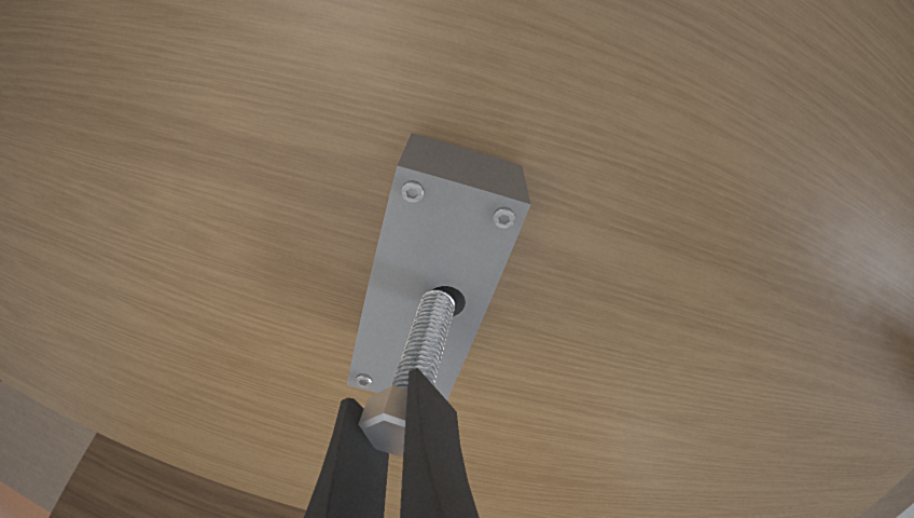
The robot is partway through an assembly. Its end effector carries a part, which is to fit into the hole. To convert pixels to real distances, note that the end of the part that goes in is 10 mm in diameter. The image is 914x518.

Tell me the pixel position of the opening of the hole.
x=445, y=302
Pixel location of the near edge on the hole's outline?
x=447, y=286
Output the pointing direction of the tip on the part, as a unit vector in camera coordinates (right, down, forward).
[0.17, -0.59, 0.79]
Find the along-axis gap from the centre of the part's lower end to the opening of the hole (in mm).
3.2 mm
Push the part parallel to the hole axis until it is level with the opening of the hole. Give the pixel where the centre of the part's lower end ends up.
x=438, y=295
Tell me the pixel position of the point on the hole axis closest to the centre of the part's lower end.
x=445, y=308
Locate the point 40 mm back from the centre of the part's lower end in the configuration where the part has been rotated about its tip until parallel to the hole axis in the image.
x=425, y=412
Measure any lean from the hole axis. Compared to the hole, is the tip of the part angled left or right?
Right.
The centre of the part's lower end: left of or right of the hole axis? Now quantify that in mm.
left, 2.1 mm
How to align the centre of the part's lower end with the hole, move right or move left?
right
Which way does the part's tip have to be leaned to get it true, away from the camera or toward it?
Away
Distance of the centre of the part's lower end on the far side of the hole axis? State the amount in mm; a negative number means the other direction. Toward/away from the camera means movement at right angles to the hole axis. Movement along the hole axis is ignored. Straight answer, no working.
-1.9
